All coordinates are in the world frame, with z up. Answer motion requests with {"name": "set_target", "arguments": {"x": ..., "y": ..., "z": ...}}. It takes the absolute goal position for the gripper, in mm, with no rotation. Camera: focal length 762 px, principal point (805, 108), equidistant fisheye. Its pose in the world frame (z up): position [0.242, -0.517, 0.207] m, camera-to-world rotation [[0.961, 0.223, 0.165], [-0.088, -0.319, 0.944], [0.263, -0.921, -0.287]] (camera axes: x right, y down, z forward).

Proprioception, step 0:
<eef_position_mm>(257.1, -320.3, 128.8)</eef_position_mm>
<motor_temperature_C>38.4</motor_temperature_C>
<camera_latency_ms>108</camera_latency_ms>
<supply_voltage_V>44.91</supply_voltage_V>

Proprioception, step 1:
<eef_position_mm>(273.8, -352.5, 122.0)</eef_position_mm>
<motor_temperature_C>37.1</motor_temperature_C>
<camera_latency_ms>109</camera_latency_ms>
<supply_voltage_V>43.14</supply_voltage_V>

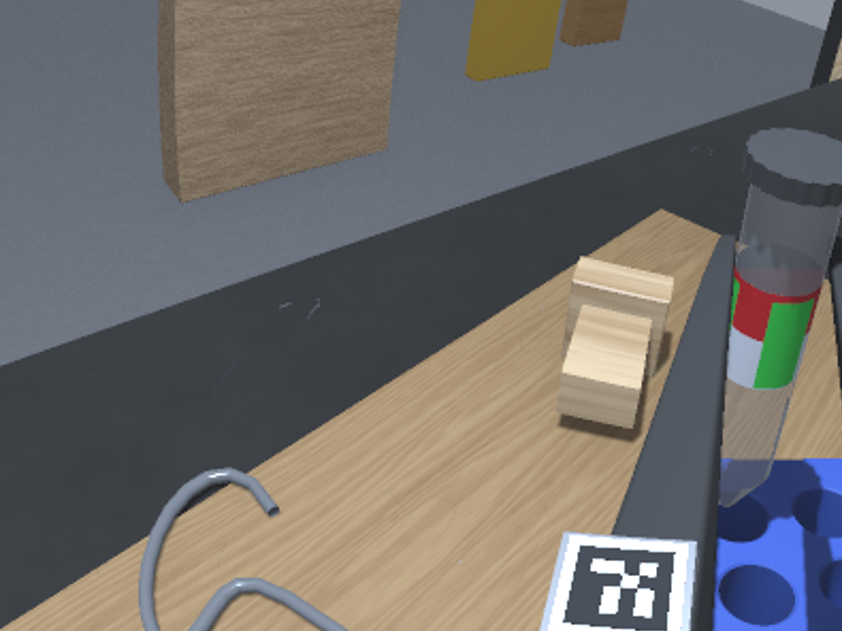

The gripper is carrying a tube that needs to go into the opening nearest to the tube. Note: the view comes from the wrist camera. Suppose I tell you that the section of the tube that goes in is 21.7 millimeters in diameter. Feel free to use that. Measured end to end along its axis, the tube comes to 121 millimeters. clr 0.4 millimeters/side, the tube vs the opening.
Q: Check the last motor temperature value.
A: 37.1 C
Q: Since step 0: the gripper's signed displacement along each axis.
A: (16.7, -32.2, -6.8)
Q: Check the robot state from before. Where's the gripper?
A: (273.8, -352.5, 122.0)
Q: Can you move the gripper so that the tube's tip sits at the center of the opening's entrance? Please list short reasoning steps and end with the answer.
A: Now at (273.8, -352.5, 122.0)
Move by (4.2, -0.1, -5.9)
x: 273.8 + 4.2 = 278.0
y: -352.5 - 0.1 = -352.6
z: 122.0 - 5.9 = 116.1
Answer: {"name": "set_target", "arguments": {"x": 278.0, "y": -352.6, "z": 116.1}}
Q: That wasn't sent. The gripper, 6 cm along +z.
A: {"name": "set_target", "arguments": {"x": 273.8, "y": -352.5, "z": 182.0}}
